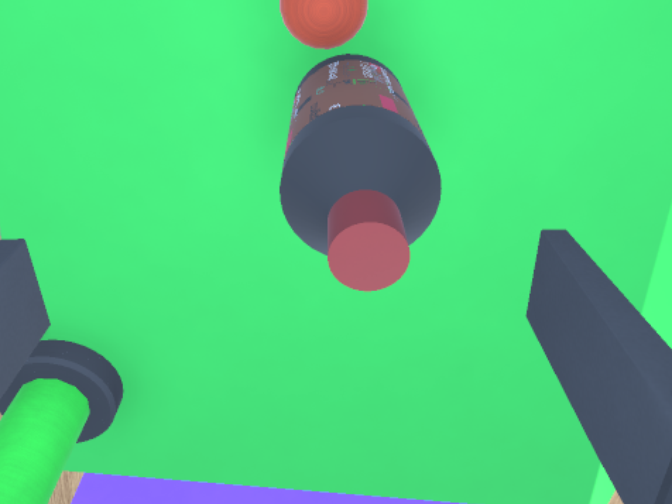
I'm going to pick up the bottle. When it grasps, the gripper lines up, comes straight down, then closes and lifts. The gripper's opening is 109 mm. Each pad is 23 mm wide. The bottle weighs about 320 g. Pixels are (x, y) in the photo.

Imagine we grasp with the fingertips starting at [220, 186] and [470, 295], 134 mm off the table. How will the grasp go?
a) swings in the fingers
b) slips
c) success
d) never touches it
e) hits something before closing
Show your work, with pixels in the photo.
Way in: clear.
The fingers overlap it by 23 mm from their tips.
Width at the pads: 27 mm
Once gripped, the pads press on it head-on.
Weight: about 320 g
Center of mass: [354, 151], 8 mm horizontally from the middle of where it's gripped
The pads can hold that.
Answer: c
